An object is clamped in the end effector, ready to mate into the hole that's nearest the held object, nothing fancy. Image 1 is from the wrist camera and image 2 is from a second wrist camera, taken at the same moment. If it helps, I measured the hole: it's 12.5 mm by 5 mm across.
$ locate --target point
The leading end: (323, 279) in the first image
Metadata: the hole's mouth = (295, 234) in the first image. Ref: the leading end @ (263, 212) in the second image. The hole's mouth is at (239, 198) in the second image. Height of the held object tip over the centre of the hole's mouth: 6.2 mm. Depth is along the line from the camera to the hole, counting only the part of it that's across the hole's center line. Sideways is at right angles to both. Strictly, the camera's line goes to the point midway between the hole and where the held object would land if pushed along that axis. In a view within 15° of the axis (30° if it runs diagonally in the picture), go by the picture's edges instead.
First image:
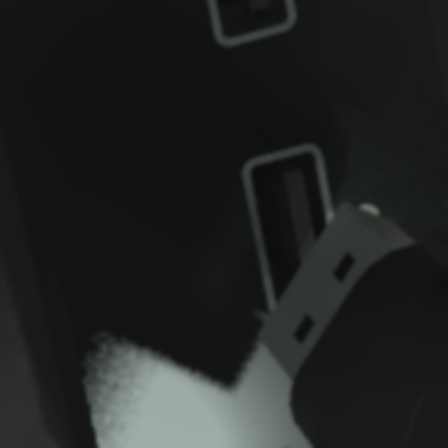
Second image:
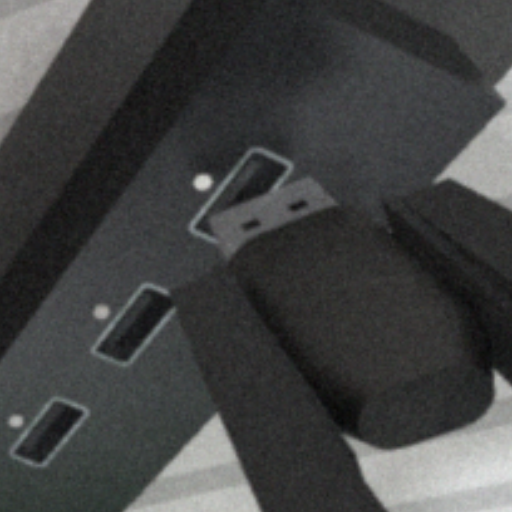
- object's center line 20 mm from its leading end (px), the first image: (429, 398)
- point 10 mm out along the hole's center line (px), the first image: (336, 261)
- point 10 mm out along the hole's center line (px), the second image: (257, 244)
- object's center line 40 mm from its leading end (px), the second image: (418, 399)
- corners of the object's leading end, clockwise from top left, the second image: (207, 216), (309, 174), (320, 207), (219, 248)
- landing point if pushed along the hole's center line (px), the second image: (252, 184)
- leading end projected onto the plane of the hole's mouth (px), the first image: (298, 262)
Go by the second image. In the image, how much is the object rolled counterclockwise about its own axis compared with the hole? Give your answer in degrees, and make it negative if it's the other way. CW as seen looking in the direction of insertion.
-39
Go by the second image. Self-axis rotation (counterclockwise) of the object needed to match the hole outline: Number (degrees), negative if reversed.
39
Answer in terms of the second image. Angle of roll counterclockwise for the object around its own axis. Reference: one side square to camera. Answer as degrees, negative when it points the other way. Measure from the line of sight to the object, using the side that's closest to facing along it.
-17
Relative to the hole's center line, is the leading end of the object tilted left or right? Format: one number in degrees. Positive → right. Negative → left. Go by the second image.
-8
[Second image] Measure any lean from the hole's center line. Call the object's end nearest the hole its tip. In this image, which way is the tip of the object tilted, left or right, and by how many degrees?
Left, 8 degrees
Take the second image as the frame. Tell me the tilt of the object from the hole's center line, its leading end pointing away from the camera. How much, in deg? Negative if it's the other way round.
7
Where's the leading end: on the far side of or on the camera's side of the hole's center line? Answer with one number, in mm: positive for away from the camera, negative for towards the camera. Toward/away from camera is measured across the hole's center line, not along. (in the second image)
-1.2
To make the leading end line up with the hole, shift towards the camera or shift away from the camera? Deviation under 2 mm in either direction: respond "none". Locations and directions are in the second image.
none
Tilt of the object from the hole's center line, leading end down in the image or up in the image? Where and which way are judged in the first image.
up
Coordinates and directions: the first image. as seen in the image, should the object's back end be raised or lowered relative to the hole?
it should be raised.
